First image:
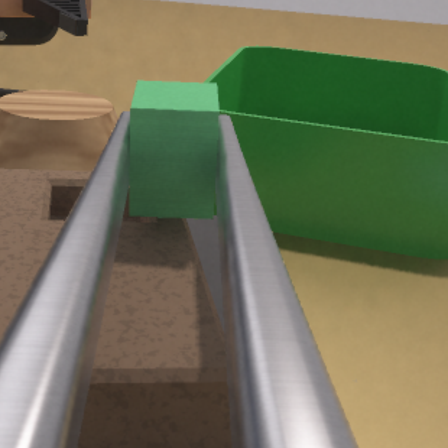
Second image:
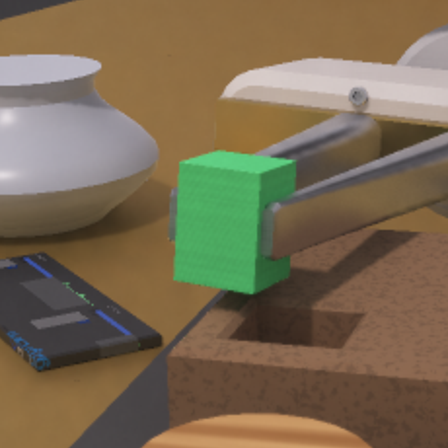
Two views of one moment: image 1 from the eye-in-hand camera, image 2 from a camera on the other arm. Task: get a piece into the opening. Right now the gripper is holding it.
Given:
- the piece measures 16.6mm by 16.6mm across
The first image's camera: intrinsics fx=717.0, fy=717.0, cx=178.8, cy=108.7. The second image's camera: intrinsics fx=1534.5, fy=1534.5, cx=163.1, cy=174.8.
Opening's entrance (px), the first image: (98, 199)
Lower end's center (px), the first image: (172, 198)
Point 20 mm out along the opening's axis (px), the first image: (103, 110)
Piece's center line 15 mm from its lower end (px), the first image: (174, 131)
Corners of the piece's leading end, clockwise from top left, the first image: (135, 179), (211, 182), (213, 219), (129, 216)
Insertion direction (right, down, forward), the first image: [-0.08, 0.96, 0.26]
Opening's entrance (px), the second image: (296, 321)
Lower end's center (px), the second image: (232, 278)
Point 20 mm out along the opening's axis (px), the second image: (294, 216)
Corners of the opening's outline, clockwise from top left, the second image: (257, 298), (364, 307), (338, 346), (224, 336)
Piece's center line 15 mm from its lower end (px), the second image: (236, 201)
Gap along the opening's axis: 4.3 mm
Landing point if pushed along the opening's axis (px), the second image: (232, 299)
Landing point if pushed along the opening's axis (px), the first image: (170, 217)
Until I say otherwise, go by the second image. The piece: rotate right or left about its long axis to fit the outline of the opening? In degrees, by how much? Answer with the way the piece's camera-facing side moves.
8° right
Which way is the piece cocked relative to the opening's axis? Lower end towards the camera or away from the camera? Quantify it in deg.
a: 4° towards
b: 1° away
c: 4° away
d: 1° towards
a
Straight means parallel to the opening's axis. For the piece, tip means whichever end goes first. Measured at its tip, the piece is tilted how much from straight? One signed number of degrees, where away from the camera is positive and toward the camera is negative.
-4°
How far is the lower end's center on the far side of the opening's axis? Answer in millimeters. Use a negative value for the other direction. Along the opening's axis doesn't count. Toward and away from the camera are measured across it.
12.8
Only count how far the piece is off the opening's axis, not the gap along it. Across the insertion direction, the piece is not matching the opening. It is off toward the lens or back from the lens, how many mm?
Back from the lens, 12.8 mm.
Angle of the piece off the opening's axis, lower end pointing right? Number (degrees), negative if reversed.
-5
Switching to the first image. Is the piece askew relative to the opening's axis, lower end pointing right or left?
Right
